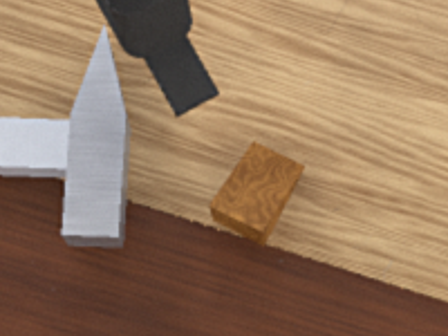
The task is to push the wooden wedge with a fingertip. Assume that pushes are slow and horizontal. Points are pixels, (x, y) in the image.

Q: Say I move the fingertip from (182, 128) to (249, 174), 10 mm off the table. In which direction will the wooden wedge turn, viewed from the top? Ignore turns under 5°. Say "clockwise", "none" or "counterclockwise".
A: clockwise
